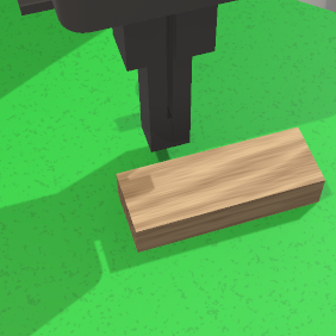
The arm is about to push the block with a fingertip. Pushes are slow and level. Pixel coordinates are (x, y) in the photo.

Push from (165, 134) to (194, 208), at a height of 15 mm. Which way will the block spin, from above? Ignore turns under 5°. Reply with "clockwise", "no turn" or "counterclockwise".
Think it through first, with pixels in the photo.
In the photo, it goes mostly down.
The center of mass is at (219, 188). Projected to the push's height, it's at (220, 184).
The push's line passes left of the center of mass.
Pushing down, left of the center of mass, turns it counterclockwise.
Answer: counterclockwise
